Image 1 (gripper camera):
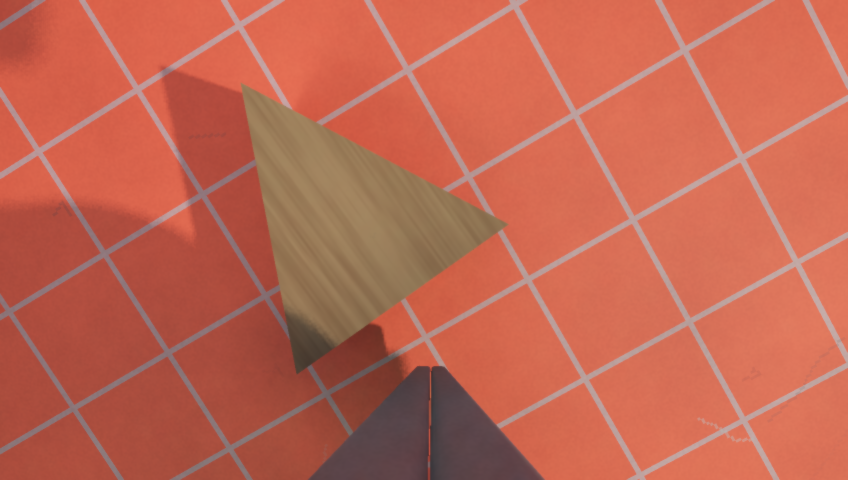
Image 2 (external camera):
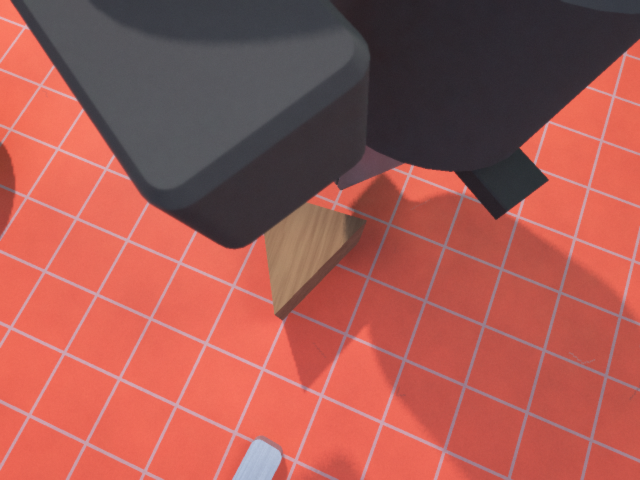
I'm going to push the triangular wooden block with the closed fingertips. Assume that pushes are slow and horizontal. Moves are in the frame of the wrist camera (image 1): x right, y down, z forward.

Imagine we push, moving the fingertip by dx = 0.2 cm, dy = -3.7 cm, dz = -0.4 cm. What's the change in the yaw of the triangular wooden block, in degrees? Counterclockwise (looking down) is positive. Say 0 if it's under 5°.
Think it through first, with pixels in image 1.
The push goes from (430, 398) to (438, 222).
In image 1, it goes mostly up.
The center of mass is at (362, 222).
The push's line passes right of the center of mass.
Pushing up, right of the center of mass, turns it counterclockwise.
Answer: 28

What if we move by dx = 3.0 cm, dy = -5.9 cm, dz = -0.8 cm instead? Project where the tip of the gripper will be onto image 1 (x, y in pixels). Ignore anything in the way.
(587, 106)
